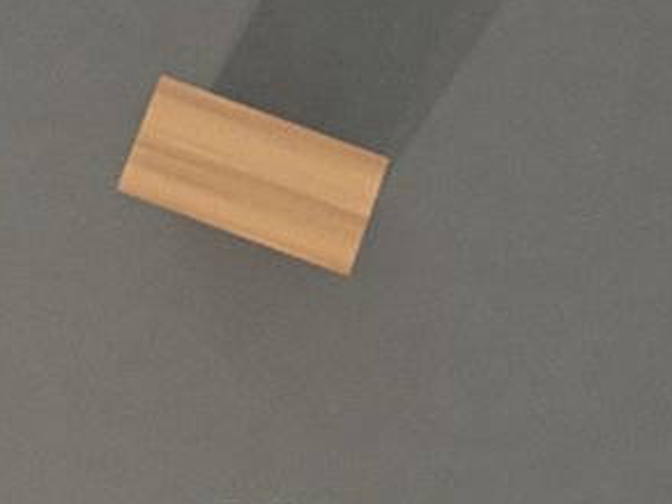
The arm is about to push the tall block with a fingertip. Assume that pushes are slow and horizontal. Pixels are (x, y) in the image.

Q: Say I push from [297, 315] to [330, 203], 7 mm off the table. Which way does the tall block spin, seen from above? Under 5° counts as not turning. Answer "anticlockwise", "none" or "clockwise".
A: anticlockwise
